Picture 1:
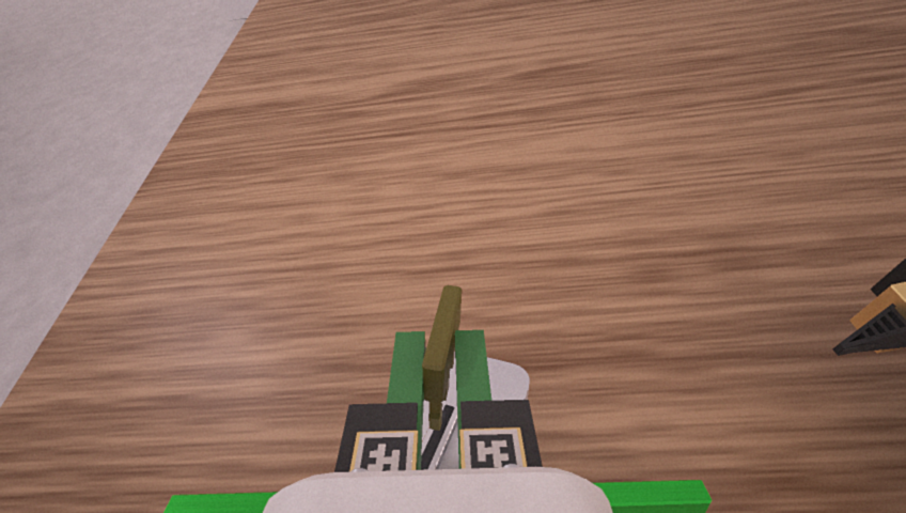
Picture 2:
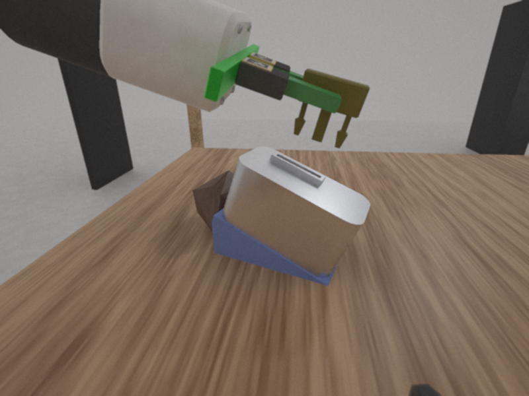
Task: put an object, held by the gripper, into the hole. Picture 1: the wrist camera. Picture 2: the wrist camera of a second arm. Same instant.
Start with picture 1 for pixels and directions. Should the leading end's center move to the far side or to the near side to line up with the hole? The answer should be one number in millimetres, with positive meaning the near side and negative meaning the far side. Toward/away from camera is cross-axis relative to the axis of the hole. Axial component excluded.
3.7

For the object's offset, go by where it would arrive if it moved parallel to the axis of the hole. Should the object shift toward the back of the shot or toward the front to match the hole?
Toward the front

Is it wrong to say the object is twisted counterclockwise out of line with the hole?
No

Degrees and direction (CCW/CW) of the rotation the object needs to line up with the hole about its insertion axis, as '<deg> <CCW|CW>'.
11 CW

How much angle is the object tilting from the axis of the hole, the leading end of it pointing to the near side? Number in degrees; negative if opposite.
-6

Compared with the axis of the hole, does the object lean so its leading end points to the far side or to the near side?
far side

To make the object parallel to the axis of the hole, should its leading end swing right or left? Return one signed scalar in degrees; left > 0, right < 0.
-2

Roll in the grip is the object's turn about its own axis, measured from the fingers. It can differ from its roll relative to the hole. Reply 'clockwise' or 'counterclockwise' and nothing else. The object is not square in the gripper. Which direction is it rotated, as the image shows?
clockwise

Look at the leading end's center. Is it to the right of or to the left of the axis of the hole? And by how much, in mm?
right, 3.9 mm

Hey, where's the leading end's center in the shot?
(442, 393)

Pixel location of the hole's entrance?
(435, 438)

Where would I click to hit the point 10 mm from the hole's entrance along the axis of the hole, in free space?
(434, 423)

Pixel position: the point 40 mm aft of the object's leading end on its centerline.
(443, 325)

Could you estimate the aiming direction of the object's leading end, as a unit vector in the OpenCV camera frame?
[-0.03, 0.79, 0.61]

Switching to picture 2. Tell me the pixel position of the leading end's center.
(316, 140)

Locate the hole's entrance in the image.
(298, 165)

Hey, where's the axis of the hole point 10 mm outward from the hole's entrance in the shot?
(303, 153)

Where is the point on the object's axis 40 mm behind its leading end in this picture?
(336, 80)

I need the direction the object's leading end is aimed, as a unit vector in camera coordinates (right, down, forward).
[-0.20, 0.80, 0.56]

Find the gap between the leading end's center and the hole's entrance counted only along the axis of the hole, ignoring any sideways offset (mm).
23.7 mm

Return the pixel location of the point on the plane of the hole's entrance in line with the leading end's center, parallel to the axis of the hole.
(303, 169)

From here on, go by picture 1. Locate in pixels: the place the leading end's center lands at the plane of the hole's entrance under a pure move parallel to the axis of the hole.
(444, 430)

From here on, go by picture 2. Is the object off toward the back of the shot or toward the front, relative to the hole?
Toward the front

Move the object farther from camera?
Yes

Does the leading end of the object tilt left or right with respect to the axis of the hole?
right

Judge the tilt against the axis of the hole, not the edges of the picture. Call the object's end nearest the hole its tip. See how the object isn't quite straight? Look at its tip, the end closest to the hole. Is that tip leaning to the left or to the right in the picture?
Right

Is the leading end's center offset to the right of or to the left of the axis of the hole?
right

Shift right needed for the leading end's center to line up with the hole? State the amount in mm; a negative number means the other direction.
-4.5
